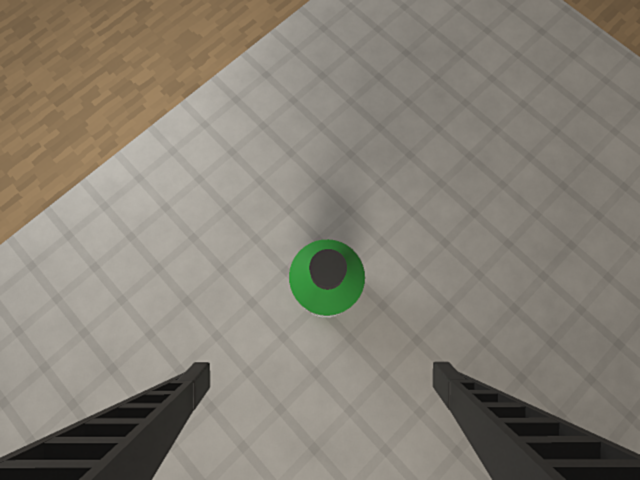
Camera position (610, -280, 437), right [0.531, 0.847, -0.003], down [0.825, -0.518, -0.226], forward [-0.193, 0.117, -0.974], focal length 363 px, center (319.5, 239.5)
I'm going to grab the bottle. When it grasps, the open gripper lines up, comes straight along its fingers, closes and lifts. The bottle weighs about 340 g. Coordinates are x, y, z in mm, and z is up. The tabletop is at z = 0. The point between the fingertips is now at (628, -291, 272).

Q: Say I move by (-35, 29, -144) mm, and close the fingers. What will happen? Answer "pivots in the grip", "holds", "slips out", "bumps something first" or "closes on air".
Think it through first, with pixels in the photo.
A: Open fingertips: (271, 295) and (384, 294)
Their height above the table: 128 mm
Way in: clear.
The fingers overlap it by 13 mm from their tips.
They meet a corner or a slope.
That's too steep for friction to hold.
Answer: slips out
